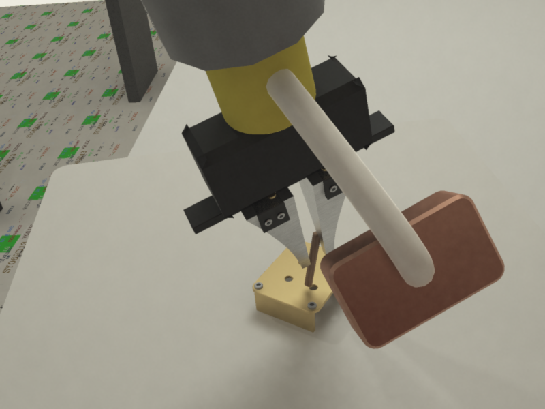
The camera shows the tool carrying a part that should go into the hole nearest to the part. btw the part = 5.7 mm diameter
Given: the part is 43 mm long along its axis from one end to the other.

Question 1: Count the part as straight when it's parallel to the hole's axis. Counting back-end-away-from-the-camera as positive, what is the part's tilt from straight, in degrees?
5 degrees

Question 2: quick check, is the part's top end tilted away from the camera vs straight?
yes

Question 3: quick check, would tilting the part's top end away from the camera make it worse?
yes

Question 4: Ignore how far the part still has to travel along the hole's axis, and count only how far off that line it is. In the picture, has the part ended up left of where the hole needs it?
Yes

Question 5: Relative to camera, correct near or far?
Far

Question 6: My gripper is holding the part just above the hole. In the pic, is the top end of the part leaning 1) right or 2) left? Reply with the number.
1
